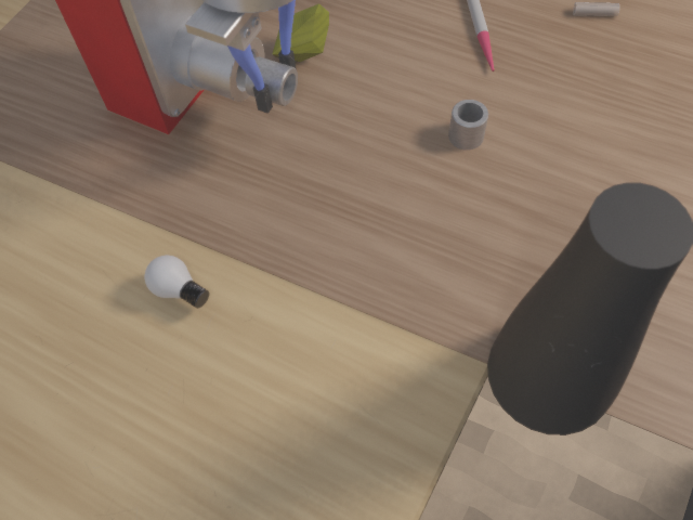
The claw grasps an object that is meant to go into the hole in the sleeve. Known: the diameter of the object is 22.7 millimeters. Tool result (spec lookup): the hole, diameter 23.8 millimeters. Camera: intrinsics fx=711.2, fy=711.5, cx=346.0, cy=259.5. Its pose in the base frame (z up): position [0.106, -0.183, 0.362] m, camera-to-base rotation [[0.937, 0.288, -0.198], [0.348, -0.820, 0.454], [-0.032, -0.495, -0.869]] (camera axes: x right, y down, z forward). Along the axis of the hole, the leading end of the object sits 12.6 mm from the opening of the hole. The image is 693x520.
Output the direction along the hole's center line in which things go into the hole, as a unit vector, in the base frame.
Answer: [-0.99, 0.11, 0.00]
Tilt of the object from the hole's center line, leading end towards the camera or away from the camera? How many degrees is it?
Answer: 0°
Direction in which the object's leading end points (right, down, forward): [-0.90, -0.35, 0.25]
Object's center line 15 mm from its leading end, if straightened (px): (277, 84)
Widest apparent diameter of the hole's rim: 40 px
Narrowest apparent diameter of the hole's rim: 18 px
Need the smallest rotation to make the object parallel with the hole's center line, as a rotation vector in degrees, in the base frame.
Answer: [0, 1, -2]
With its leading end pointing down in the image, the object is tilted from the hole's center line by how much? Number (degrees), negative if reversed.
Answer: 2
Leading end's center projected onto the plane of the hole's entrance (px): (236, 69)
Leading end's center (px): (255, 76)
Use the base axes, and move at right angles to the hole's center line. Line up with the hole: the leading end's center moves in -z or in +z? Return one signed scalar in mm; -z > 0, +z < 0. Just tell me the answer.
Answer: 10
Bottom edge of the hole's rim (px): (241, 89)
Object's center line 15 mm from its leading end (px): (277, 83)
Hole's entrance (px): (247, 70)
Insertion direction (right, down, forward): [-0.89, -0.38, 0.25]
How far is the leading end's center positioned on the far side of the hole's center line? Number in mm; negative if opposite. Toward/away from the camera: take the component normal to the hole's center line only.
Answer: -14
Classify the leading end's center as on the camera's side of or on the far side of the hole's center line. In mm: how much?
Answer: 14 mm to the camera's side
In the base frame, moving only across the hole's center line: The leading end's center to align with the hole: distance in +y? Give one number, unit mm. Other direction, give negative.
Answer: 10
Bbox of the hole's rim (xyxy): [237, 50, 258, 89]
